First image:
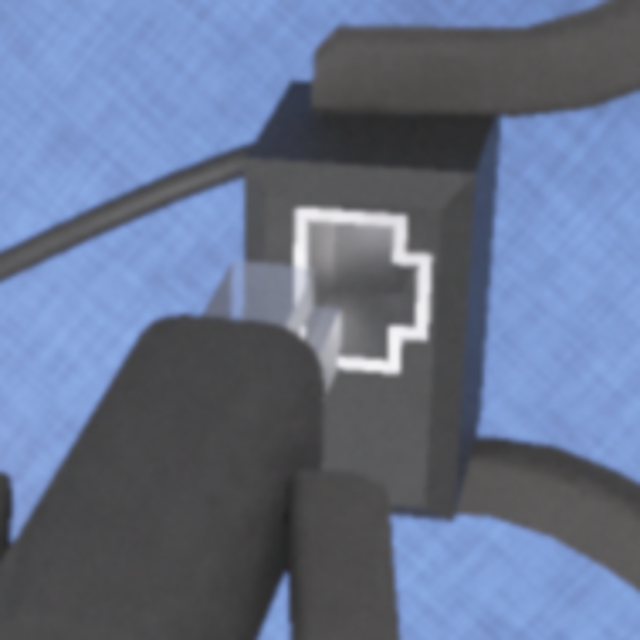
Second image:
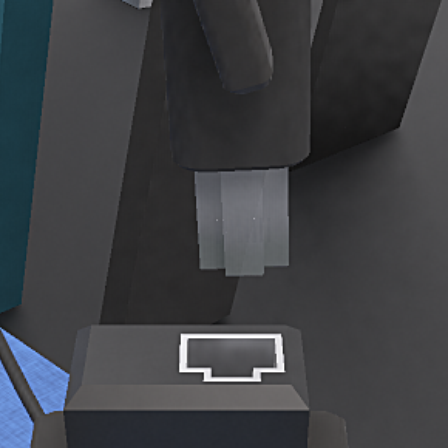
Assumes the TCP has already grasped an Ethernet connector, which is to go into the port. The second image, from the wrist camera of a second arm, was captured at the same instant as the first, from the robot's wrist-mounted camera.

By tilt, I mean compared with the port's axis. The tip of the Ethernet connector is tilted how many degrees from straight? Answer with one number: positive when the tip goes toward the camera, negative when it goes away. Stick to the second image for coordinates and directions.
+1.8°
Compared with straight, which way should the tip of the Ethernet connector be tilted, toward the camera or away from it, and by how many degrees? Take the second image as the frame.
Away from the camera, 1.8°
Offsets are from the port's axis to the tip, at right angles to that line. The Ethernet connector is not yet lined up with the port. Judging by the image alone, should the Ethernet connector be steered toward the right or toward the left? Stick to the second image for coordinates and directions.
Toward the left
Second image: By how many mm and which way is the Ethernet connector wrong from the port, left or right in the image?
1.5 mm right
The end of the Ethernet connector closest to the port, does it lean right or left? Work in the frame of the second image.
It leans right.
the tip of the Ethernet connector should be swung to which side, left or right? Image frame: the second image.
left
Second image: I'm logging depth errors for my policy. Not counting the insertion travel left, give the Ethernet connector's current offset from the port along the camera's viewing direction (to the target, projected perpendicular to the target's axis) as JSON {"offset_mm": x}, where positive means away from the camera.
{"offset_mm": 4.1}
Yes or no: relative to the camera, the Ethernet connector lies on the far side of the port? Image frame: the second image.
Yes
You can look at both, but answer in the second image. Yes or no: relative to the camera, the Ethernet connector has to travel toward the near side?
Yes
